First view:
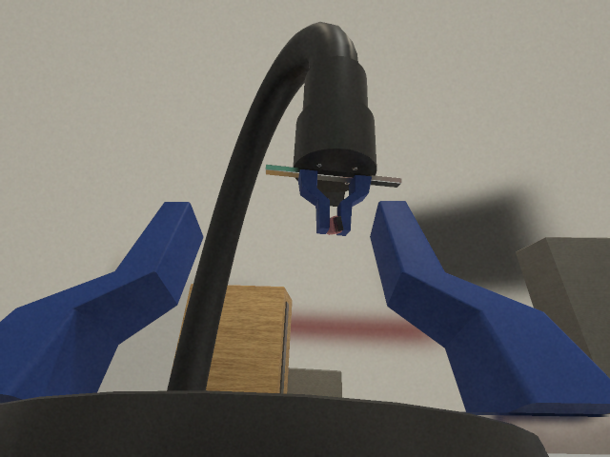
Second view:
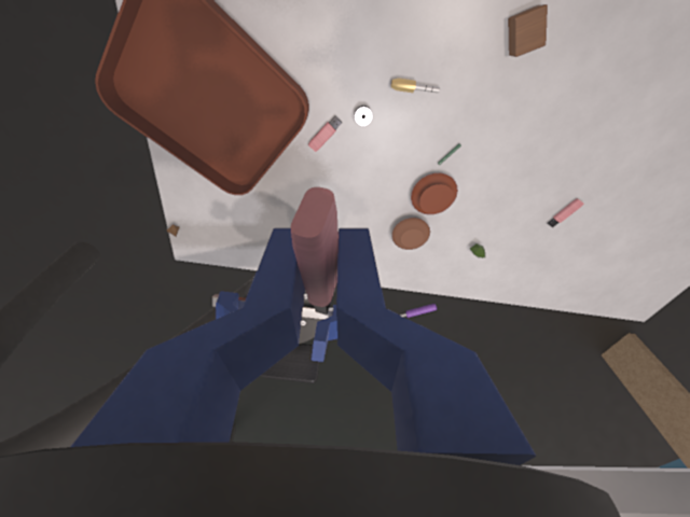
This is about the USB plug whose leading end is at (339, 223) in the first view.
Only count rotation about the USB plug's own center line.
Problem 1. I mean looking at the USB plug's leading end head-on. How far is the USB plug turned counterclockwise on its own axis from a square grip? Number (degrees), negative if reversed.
16
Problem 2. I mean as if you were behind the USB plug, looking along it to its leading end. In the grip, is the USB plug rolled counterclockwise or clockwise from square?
clockwise
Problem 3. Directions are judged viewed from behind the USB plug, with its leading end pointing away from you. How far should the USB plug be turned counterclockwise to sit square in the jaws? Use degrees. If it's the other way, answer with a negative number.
16
